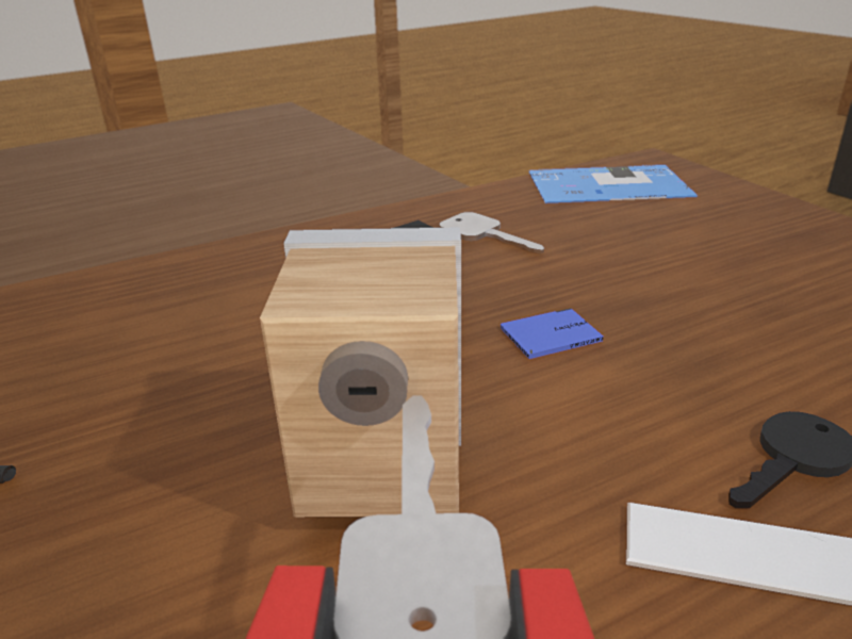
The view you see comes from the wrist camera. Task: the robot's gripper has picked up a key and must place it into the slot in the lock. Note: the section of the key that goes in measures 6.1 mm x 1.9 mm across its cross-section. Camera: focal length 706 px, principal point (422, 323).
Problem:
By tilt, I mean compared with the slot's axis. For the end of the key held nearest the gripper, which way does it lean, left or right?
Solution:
right
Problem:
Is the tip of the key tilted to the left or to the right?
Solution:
The tip is tilted to the left.
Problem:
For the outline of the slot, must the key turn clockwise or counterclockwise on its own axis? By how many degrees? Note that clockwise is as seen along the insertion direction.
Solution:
counterclockwise, 1 degree
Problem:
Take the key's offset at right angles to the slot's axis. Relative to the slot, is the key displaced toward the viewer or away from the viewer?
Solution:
Toward the viewer
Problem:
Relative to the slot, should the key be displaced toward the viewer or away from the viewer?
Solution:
Away from the viewer
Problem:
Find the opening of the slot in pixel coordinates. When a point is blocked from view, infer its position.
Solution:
(362, 390)
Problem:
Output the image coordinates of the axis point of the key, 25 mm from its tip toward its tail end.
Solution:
(419, 483)
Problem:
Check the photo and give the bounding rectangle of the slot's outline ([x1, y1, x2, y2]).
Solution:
[347, 386, 377, 395]
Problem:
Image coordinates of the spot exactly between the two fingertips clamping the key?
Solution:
(422, 599)
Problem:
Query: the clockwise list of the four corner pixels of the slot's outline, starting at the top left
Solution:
(347, 386), (376, 386), (377, 394), (348, 395)
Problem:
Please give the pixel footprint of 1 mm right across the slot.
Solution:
4.5
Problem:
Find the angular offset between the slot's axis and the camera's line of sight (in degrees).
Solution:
37 degrees
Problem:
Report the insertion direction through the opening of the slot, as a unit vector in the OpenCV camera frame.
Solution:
[0.02, -0.51, 0.86]
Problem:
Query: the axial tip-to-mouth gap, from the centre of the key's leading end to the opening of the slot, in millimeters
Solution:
9 mm
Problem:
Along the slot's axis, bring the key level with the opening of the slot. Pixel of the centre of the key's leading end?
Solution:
(418, 375)
